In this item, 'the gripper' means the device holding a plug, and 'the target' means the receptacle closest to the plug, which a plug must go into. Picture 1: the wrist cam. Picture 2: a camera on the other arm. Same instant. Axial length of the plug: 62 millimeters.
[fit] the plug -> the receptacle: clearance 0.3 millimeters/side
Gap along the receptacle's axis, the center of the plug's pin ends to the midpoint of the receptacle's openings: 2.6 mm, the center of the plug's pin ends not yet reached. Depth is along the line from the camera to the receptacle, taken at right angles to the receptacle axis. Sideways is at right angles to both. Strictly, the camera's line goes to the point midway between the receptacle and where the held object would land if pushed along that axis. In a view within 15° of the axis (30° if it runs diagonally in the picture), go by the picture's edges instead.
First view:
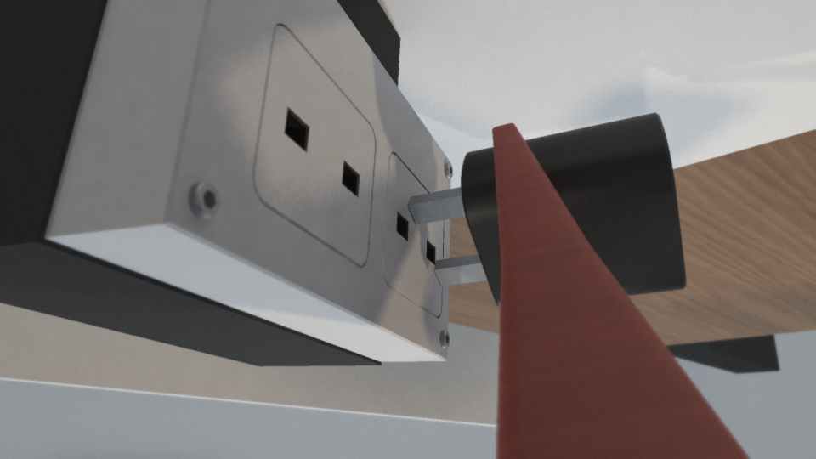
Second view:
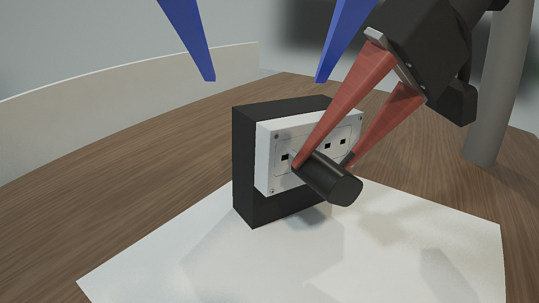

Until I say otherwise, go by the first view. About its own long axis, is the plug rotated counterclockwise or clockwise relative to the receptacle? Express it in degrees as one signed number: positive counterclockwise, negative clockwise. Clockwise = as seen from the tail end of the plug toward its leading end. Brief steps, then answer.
Across its leading end, its midline runs from (407, 201) to (440, 282)
Matched to the receptacle, that would run from (405, 225) to (442, 259)
So it's rolled about 32° clockwise
Answer: -32

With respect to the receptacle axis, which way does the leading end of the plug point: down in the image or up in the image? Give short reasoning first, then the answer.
Leading end at (424, 243)
50 mm back along its center line: (619, 211)
If it were straight, that would be at (621, 226)
The difference has a component of 15.3 px up in the image
At about 4.16 px/mm, that's 15.3 / 4.16 = 3.7 mm
Its tail end leans asin(3.7 / 50) = 4° that way, so its leading end points down in the image
Answer: down
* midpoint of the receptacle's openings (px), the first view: (417, 240)
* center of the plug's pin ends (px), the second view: (297, 154)
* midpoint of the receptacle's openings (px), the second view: (294, 154)
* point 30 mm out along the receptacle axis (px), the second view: (316, 169)
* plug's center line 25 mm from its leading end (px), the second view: (316, 168)
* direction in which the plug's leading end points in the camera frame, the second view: [-0.55, -0.47, 0.70]
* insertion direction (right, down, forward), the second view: [-0.55, -0.40, 0.74]
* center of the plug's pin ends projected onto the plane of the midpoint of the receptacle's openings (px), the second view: (296, 152)
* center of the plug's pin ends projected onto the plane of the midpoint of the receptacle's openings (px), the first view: (416, 244)

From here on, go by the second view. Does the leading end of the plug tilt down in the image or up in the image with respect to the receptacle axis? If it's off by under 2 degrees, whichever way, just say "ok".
up

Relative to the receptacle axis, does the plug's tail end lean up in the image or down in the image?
down
